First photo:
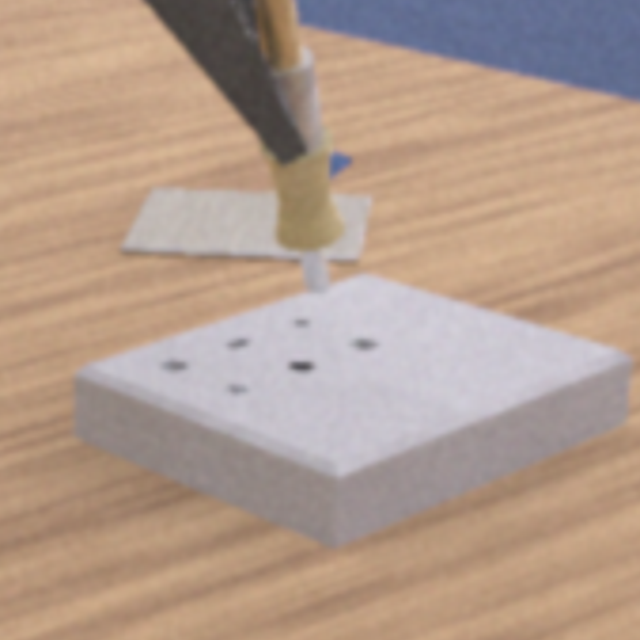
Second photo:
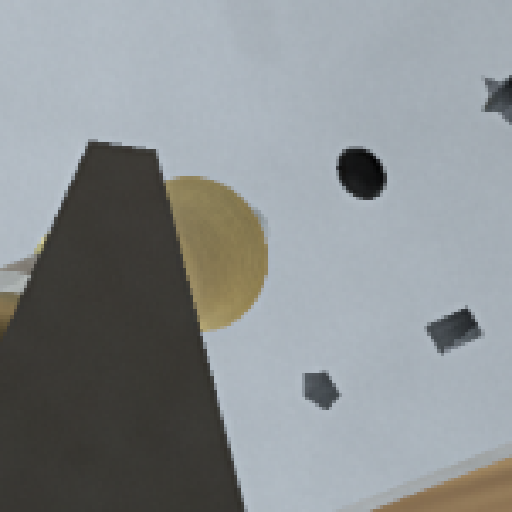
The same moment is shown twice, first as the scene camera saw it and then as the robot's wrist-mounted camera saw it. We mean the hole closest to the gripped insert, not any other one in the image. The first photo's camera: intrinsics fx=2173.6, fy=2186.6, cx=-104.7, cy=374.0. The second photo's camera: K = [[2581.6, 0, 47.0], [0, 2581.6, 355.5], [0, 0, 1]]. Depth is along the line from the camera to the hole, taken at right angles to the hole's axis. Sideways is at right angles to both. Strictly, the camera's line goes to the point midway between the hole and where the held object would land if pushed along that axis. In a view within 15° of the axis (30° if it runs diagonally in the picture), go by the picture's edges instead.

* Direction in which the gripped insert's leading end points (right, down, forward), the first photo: [0.24, 0.77, 0.59]
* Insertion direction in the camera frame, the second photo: [0.59, -0.41, 0.70]

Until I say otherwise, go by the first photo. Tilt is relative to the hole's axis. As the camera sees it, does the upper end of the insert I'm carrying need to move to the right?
Yes

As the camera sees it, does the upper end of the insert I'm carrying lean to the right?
No
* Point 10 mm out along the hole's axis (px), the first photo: (303, 307)

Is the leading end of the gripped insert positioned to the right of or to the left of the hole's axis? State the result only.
Right
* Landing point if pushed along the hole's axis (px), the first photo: (315, 366)
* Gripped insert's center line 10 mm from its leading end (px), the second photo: (197, 252)
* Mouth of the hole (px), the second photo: (361, 173)
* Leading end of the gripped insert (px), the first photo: (317, 286)
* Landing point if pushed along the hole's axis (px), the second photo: (337, 164)
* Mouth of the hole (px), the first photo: (302, 366)
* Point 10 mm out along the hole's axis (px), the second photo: (294, 221)

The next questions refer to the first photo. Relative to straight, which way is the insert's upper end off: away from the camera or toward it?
Its upper end is off toward the camera.

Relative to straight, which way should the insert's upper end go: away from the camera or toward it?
Its upper end should go away from the camera.
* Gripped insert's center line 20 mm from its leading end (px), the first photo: (302, 183)
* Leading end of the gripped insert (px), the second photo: (244, 230)
